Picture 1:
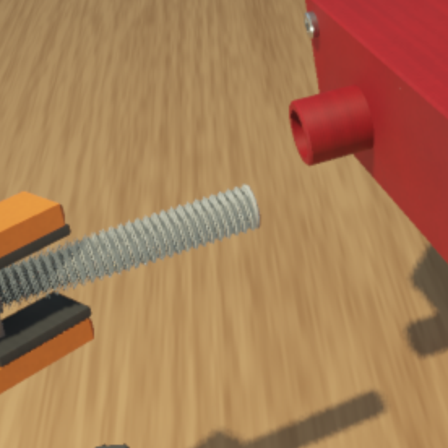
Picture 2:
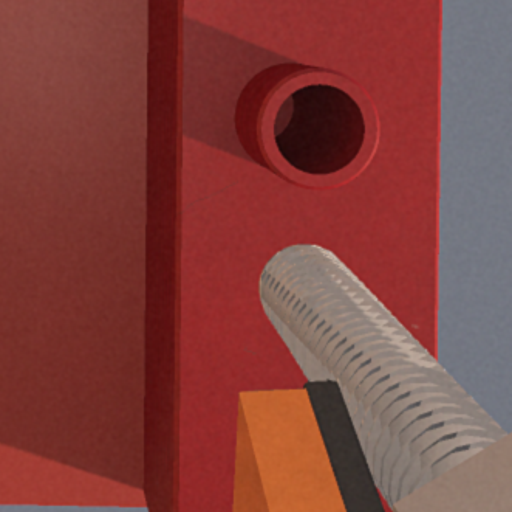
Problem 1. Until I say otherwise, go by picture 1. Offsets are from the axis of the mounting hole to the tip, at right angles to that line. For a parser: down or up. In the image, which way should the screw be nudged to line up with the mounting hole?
up

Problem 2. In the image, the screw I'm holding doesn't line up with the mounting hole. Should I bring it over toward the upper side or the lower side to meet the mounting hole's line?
upper

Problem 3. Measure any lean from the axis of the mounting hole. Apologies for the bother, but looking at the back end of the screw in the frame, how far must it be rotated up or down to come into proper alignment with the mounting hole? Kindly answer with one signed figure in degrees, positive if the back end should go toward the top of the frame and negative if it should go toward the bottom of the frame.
+1.6°

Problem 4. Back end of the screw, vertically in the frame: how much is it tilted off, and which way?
1.6°, down

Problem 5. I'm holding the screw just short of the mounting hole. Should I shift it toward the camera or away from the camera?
I should shift it away from the camera.

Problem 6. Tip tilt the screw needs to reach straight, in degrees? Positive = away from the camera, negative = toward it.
-3.8°

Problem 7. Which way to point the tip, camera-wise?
Toward the camera.

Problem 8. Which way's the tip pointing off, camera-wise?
Away from the camera.
